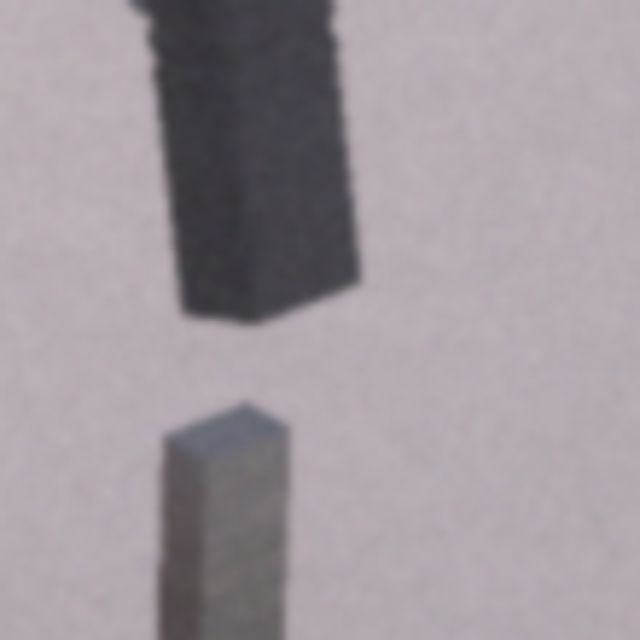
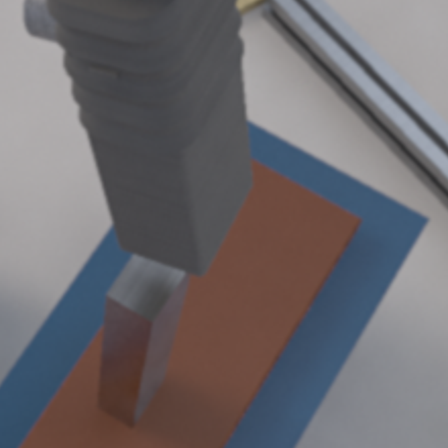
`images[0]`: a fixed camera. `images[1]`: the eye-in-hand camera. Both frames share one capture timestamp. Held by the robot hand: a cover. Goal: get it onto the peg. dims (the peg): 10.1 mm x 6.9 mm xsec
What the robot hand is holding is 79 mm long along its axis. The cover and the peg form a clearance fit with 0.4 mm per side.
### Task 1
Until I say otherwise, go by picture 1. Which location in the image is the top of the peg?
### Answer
[227, 431]

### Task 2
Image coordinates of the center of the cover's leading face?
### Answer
[272, 300]

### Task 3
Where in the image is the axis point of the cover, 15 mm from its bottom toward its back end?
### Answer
[255, 149]

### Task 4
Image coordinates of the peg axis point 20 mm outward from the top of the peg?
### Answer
[233, 243]

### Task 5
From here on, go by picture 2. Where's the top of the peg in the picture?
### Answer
[150, 277]

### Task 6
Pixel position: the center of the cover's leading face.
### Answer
[186, 215]

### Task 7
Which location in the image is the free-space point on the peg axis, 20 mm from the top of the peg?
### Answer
[162, 205]

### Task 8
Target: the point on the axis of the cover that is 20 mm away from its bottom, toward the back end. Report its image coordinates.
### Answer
[165, 104]

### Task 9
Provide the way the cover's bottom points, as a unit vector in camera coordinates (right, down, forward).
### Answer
[0.19, 0.49, 0.85]

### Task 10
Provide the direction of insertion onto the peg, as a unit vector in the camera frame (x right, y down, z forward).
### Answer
[0.00, 0.37, 0.93]

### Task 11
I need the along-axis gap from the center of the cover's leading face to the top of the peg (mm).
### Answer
13.4

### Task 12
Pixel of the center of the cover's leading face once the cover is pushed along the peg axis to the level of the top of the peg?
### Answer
[176, 262]

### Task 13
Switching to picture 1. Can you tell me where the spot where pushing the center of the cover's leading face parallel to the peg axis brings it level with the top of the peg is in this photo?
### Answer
[268, 425]

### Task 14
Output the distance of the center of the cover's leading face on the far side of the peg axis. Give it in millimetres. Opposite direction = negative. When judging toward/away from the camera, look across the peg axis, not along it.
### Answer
0.9

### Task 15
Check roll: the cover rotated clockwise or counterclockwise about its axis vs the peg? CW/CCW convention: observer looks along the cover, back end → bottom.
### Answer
Counterclockwise

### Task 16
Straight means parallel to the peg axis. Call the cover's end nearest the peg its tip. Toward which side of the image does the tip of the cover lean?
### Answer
Right

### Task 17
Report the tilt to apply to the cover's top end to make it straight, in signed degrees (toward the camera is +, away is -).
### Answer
+12°

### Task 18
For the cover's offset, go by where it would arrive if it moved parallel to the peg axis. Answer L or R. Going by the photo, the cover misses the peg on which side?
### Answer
R

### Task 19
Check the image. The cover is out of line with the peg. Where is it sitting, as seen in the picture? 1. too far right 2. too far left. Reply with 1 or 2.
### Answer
1
